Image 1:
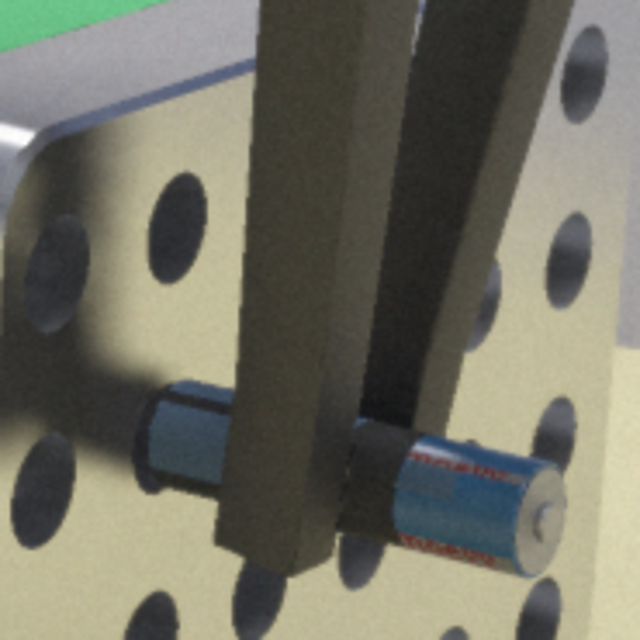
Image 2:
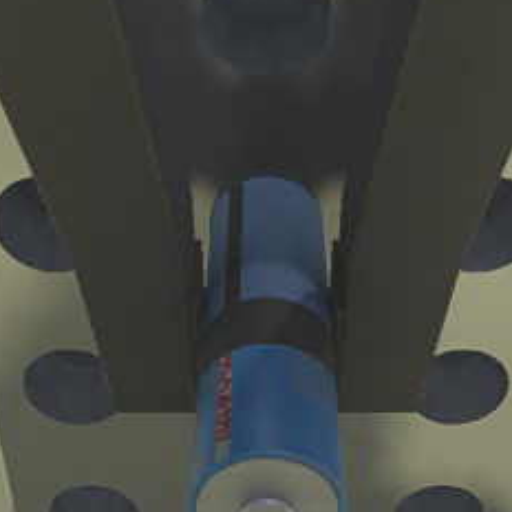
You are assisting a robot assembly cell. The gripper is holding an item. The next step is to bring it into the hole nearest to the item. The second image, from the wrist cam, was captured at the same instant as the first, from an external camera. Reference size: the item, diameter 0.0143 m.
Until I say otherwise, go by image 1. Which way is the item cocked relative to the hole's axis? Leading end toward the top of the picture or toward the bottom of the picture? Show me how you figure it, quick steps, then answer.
Leading end at [176, 433]
50 mm back along its center line: [541, 521]
If it were straight, that would be at [540, 537]
The difference has a component of 15.4 px toward the top of the picture
At about 8.35 px/mm, that's 15.4 / 8.35 = 1.8 mm
Its back end leans asin(1.8 / 50) = 2° that way, so its leading end points toward the bottom of the picture
Answer: Down
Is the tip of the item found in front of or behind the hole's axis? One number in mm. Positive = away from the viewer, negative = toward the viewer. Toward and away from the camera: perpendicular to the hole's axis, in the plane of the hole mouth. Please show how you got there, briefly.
Image 1: leading end at [176, 433], hole at [163, 439]
Image 2: leading end at [266, 225], hole at [266, 226]
Let g be the gap along the axis, d the offset away from image 1's camera, and s the offset downward in image 1
s ≈ -1.2 mm
In image 1 it looks 1.4 mm out along the axis: 0.88 g + 0.47 d = 1.4
In image 2 it looks 0.1 mm across the axis (right is positive): 0.93 d - 0.36 s = 0.1
Solving: g = 1.8 mm, d = -0.4 mm
Answer: -0.4
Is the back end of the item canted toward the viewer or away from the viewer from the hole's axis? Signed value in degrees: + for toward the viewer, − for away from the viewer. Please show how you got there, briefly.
If it were straight, the item would be seen about 62° from end-on
It's seen about 61° from end-on
Its back end leans 62 - 61 = 1° toward the viewer, so its leading end points away from the viewer
Answer: 1
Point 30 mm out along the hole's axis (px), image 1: [375, 499]
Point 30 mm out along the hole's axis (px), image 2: [266, 379]
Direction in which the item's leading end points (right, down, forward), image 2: [0.00, -0.63, 0.78]
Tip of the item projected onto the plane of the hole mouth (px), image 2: [266, 217]
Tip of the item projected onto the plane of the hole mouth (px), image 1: [164, 429]
